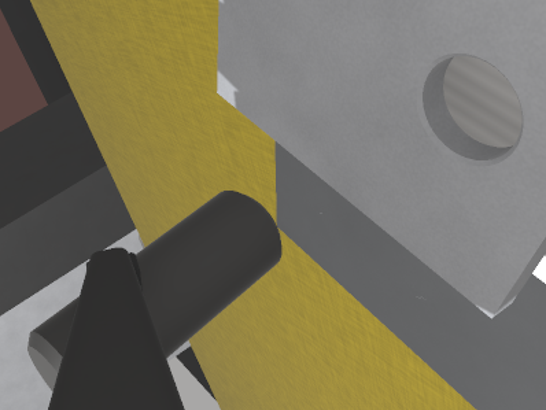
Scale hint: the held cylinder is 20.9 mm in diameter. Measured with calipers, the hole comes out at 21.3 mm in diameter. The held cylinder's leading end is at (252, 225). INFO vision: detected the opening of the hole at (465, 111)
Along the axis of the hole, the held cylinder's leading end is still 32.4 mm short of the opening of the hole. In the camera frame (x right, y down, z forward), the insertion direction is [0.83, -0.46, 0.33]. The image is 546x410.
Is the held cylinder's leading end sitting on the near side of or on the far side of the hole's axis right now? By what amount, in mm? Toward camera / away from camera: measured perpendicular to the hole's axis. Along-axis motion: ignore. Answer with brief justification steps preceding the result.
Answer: Leading end at (252, 225), hole at (465, 111)
Gap along the axis ≈ 32.4 mm
Pushed straight in, it lands at (354, 165)
Its miss has a component of 120.7 px to the far side
Scale that way ≈ 3.2 px/mm
Offset = 120.7 / 3.2 = 37.7 mm
So: far side, 37.7 mm
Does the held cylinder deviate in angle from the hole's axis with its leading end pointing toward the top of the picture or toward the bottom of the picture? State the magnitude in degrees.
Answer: up, 7°
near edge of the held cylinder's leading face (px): (269, 213)
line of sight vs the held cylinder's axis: 58°
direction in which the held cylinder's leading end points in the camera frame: [0.73, -0.53, 0.43]
